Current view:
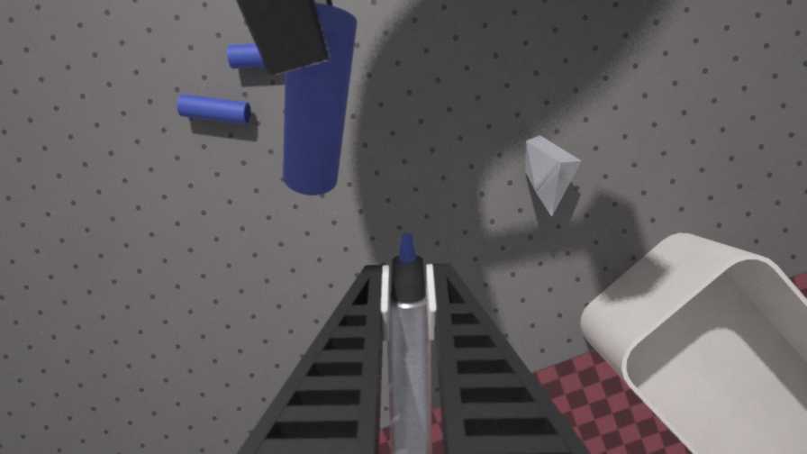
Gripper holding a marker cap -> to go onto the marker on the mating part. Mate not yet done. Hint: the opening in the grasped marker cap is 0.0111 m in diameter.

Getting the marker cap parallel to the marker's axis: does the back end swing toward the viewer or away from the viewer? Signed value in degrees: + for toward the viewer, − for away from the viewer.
-29

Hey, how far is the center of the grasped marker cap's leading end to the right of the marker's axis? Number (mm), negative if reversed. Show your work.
Leading end at (310, 178), marker at (407, 234)
Gap along the axis ≈ 16.3 mm
Pushed straight on, it lands at (314, 236)
Its miss has a component of 92.5 px to the left
Scale that way ≈ 3.62 px/mm
Offset = 92.5 / 3.62 = 25.6 mm
Answer: -25.6

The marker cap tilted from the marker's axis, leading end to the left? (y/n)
Yes
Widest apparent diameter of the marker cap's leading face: 55 px
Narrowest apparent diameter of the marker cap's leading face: 34 px
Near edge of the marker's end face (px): (407, 235)
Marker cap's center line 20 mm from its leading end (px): (315, 113)
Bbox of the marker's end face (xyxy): [401, 232, 412, 235]
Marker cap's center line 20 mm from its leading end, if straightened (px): (304, 101)
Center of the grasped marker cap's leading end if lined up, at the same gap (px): (405, 176)
